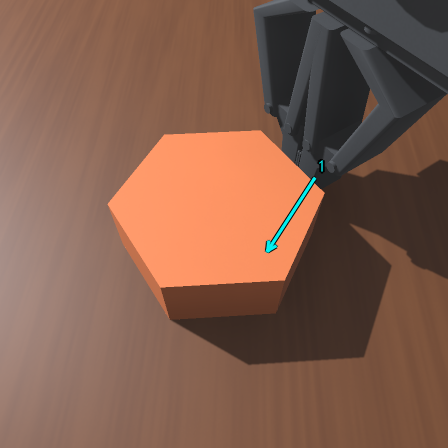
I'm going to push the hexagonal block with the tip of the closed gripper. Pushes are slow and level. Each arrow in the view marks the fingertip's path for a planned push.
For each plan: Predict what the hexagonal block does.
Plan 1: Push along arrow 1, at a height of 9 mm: It slides, and turns clockwise by about 20° (seen from above).
